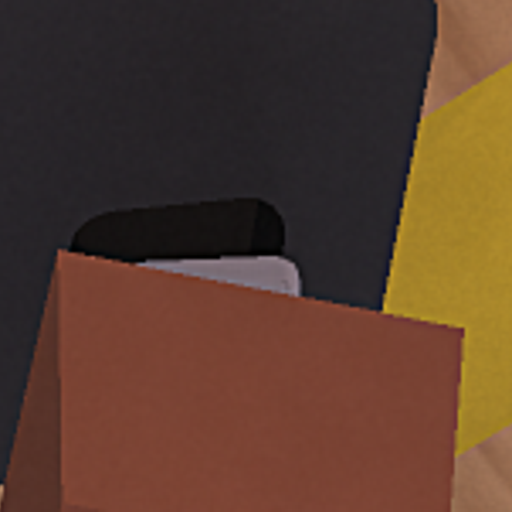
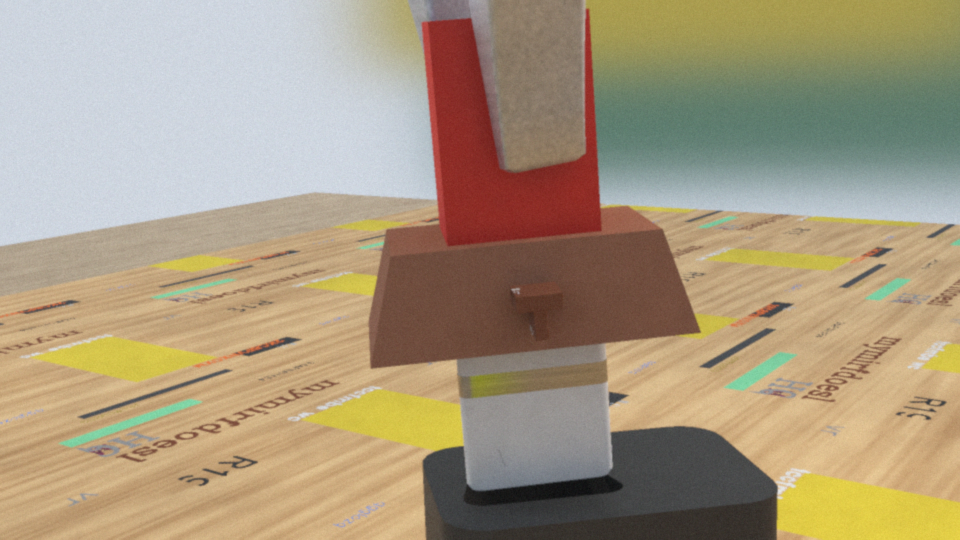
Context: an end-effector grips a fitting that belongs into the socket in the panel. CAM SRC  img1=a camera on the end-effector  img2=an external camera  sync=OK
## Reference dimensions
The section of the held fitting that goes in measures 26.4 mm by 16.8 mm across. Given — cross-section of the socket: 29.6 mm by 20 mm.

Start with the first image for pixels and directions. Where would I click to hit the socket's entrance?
(163, 327)

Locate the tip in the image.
(183, 357)

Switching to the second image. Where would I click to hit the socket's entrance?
(535, 478)

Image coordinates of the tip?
(534, 466)

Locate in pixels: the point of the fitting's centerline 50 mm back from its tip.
(515, 199)

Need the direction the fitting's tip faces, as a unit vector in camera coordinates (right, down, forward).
[0.08, 0.97, 0.22]

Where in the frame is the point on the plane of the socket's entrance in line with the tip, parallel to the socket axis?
(535, 483)

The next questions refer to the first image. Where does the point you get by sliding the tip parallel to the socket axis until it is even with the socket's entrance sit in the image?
(184, 335)

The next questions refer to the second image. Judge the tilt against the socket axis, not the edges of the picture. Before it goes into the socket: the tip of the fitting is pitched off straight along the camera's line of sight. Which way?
Away from the lens

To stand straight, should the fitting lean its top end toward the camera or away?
away

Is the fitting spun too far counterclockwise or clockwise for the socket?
Clockwise

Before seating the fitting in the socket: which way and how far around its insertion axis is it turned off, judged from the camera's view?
clockwise 4°

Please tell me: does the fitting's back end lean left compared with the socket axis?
yes

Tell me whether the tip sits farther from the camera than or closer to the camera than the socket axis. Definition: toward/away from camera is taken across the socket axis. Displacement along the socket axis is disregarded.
closer
